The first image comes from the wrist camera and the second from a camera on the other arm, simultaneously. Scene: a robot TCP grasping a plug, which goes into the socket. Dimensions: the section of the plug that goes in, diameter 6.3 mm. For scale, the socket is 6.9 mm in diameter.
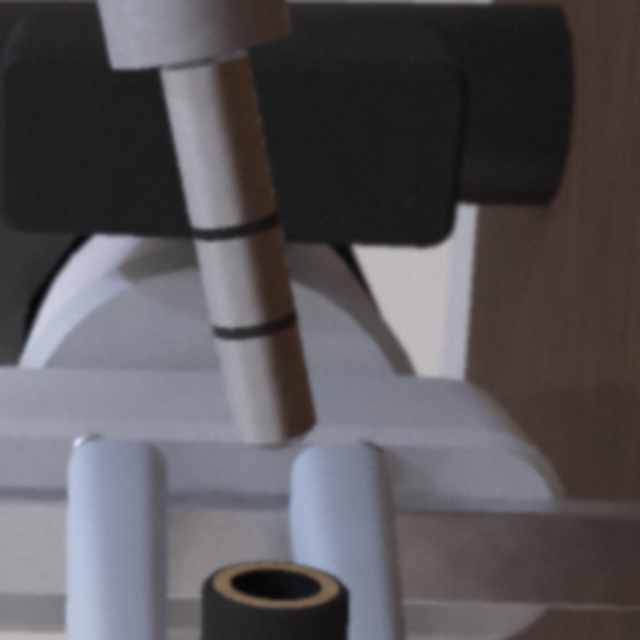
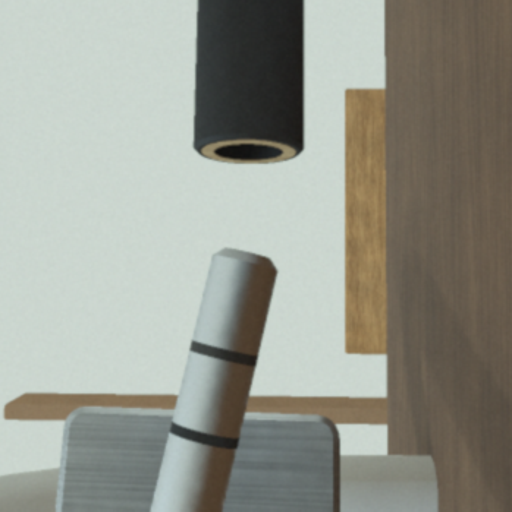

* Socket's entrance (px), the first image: (275, 584)
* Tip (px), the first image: (277, 439)
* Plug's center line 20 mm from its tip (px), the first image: (227, 183)
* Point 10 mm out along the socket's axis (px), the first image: (279, 453)
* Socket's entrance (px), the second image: (248, 152)
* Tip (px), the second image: (247, 253)
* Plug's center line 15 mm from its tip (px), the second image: (209, 412)
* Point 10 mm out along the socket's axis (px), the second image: (247, 252)
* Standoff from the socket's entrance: 10.5 mm
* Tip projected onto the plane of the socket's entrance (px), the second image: (249, 145)
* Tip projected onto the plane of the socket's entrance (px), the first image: (273, 573)
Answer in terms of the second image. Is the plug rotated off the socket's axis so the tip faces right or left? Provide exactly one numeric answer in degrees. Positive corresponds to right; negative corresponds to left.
+12
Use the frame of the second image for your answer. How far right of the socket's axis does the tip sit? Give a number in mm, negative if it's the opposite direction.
0.0
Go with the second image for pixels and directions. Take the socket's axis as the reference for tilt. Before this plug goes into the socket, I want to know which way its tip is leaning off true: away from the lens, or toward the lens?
Toward the lens
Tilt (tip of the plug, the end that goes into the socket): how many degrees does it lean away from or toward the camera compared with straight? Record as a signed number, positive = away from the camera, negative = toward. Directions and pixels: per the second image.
-5°
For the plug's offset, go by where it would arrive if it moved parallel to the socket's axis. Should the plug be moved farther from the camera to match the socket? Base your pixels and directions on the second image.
Yes
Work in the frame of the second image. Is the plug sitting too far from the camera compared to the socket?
No
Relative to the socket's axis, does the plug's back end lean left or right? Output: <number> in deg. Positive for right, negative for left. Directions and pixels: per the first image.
-12
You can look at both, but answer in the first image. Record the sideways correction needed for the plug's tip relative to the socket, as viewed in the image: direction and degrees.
Left, 12°
